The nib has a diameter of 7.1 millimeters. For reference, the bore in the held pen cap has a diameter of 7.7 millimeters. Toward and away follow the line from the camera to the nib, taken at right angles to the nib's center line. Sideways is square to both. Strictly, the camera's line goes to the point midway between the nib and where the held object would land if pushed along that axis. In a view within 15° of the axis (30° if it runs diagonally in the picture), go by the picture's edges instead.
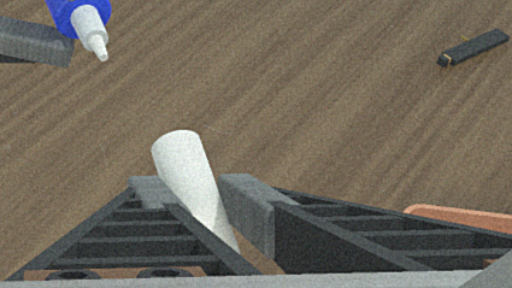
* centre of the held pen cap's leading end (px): (174, 144)
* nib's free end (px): (103, 57)
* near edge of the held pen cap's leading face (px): (168, 132)
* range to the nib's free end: 20.3 cm
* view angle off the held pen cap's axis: 59 deg
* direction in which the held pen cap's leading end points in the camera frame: [-0.19, -0.80, 0.56]
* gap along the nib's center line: 35 mm
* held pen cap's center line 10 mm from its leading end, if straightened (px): (192, 178)

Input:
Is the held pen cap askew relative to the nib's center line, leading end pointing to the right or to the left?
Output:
right

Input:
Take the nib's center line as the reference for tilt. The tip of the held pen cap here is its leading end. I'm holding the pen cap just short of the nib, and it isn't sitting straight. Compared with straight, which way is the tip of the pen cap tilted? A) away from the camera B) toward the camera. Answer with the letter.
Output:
B

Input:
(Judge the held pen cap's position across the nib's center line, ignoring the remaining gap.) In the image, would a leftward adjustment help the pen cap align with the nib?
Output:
Yes

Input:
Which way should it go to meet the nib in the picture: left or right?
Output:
Left

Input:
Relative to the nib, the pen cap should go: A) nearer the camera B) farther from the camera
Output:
B

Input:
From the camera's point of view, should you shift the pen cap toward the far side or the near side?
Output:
The far side
